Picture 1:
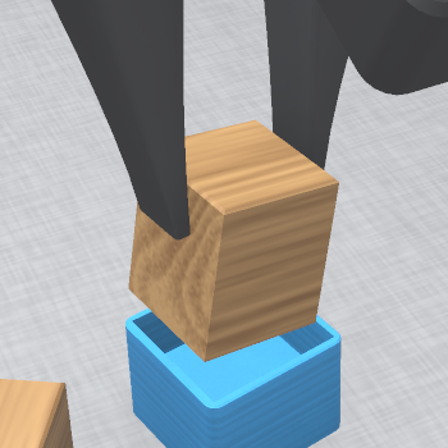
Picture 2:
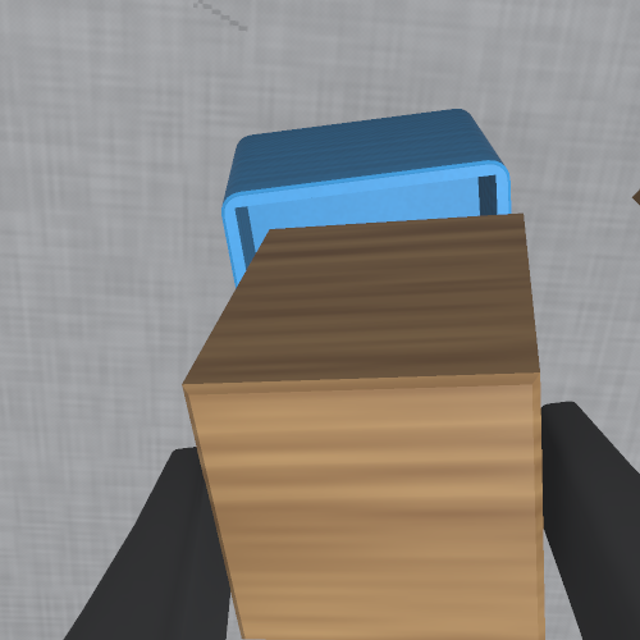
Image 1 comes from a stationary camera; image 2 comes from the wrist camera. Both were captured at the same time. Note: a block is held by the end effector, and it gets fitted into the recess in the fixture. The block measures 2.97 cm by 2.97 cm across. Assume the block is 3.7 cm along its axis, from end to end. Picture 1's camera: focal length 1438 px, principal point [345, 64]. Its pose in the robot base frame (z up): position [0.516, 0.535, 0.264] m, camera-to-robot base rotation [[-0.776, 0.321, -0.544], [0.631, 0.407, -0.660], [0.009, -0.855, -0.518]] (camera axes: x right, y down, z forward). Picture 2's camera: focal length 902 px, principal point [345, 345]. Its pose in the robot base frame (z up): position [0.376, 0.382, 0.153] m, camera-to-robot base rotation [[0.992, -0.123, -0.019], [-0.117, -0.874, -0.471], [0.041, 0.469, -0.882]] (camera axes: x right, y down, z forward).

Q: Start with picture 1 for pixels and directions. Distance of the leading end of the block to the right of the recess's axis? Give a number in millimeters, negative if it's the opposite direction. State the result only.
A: -2
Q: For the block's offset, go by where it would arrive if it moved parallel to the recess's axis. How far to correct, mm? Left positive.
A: -2 mm
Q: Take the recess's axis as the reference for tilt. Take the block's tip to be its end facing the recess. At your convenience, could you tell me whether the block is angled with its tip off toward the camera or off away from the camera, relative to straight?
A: Toward
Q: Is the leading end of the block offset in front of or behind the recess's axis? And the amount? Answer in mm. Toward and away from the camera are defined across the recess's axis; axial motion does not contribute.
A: In front, 2 mm
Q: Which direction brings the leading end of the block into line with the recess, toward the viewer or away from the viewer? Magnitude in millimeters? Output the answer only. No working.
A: Away, 2 mm
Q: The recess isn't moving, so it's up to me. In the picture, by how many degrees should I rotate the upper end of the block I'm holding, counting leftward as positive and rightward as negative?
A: 9°
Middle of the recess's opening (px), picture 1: [232, 328]
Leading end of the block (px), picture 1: [221, 308]
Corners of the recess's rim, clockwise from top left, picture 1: [131, 321], [248, 263], [334, 336], [214, 402]
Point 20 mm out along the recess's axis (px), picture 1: [229, 259]
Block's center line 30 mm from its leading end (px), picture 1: [237, 191]
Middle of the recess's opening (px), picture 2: [378, 309]
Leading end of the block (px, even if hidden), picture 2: [404, 331]
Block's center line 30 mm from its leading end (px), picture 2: [380, 477]
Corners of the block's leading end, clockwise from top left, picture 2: [276, 232], [517, 216], [523, 424], [309, 429]
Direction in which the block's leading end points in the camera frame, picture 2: [0.13, -0.48, 0.87]
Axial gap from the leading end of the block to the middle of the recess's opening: 8 mm
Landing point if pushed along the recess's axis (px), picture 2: [399, 304]
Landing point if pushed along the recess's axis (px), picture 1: [222, 334]
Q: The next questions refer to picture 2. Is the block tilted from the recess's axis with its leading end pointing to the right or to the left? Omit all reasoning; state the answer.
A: Right
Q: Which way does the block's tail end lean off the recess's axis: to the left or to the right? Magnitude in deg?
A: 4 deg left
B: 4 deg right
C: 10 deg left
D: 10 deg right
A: C
